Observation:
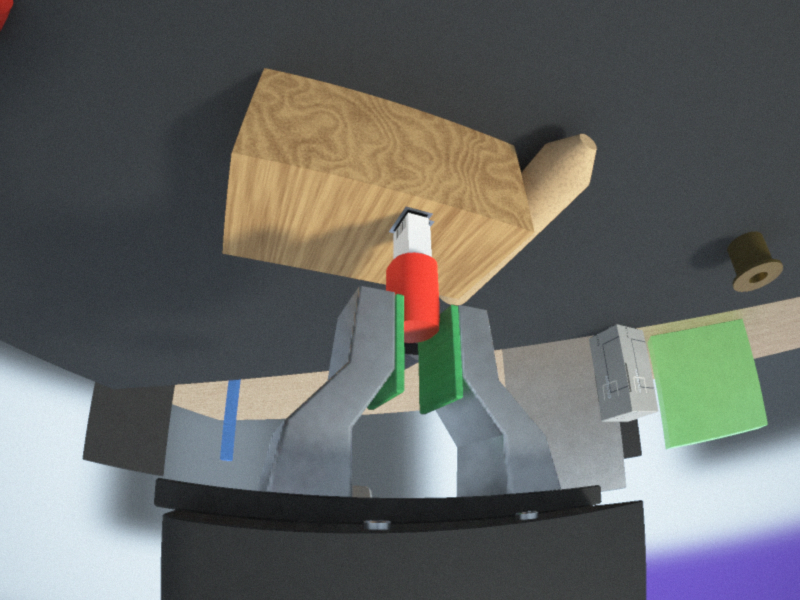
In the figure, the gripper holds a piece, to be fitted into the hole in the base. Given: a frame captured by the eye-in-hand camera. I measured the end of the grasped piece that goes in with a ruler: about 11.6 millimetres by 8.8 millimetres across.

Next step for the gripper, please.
It's lined up and straight, so slide it straight in.

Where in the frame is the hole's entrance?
x=410, y=222

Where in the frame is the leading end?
x=410, y=225

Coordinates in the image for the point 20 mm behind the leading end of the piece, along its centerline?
x=411, y=281

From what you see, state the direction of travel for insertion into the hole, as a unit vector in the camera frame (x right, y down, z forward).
[0.00, -0.90, 0.44]

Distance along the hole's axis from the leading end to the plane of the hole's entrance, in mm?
1.1 mm

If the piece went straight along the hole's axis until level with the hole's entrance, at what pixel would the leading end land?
x=410, y=222

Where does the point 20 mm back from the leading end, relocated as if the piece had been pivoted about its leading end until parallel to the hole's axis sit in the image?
x=411, y=281

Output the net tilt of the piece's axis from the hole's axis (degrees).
0°
